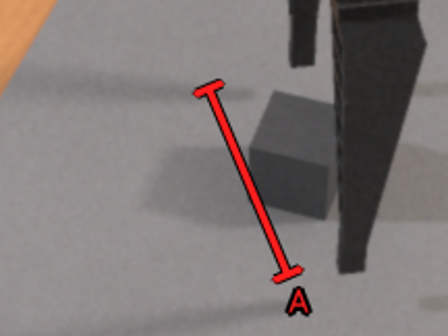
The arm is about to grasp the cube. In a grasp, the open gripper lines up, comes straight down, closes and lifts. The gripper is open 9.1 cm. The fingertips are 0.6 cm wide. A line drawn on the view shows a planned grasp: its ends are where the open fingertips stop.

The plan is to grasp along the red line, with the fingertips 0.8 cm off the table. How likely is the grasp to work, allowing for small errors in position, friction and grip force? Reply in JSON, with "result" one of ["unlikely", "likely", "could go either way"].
{"result": "unlikely"}
